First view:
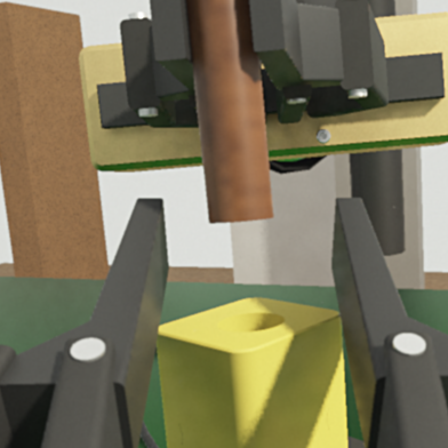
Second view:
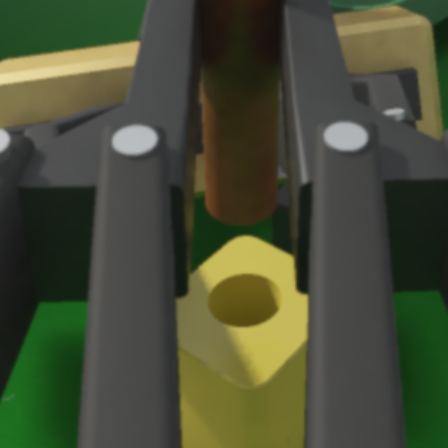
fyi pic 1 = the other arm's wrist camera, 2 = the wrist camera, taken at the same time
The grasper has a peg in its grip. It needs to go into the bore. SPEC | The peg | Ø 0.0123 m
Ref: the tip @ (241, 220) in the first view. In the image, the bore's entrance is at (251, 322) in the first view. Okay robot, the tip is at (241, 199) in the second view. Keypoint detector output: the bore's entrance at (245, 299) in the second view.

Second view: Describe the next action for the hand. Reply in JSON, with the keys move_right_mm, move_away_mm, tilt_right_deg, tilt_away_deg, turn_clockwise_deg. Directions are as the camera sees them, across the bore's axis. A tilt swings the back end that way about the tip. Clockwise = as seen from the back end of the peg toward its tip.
{"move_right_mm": -0.2, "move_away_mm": -2.3, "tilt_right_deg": -2, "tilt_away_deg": 5, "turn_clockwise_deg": 0}
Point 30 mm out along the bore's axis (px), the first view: (239, 169)
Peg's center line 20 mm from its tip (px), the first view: (231, 113)
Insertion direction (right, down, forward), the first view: [0.06, 0.98, 0.20]
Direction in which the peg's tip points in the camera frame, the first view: [0.09, 0.99, 0.11]
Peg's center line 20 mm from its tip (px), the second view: (240, 107)
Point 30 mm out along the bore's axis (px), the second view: (238, 163)
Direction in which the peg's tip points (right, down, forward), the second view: [-0.03, 0.84, 0.54]
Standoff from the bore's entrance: 20.7 mm
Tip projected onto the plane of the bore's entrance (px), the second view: (245, 290)
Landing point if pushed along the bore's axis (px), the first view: (249, 325)

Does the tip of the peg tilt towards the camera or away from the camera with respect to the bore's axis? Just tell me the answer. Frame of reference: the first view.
Towards
